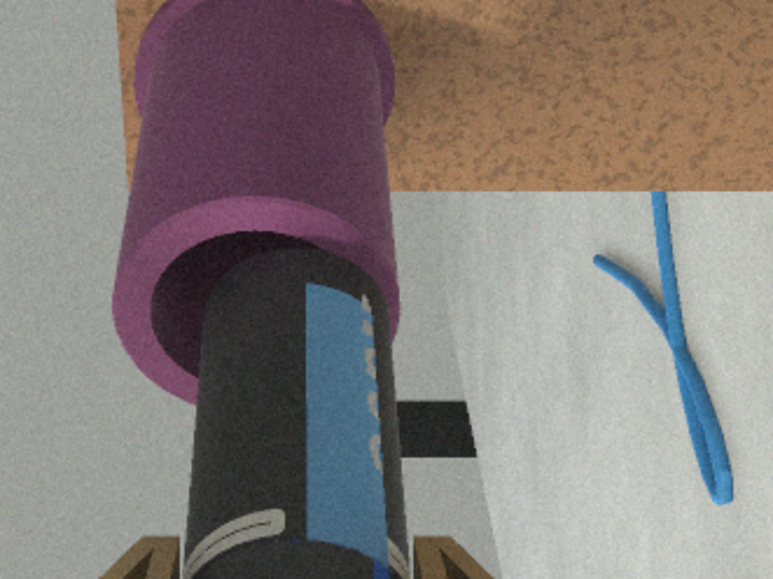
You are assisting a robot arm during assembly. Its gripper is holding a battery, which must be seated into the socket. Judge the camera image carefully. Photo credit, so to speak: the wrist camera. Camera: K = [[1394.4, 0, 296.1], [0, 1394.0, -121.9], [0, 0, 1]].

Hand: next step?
Shift the battery 4.0 mm to the left and 1.2 mm away from the viewer. Then slide it straight in.
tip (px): (296, 317)
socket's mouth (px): (256, 314)
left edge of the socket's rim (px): (150, 312)
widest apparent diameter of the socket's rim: 211 px
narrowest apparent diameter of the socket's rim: 161 px
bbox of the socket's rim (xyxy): [150, 231, 361, 391]
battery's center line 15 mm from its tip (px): (296, 439)
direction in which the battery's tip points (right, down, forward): [0.00, -0.44, 0.90]
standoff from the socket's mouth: 1.7 mm
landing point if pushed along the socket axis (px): (296, 305)
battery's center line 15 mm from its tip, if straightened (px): (296, 439)
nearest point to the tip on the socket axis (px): (255, 326)
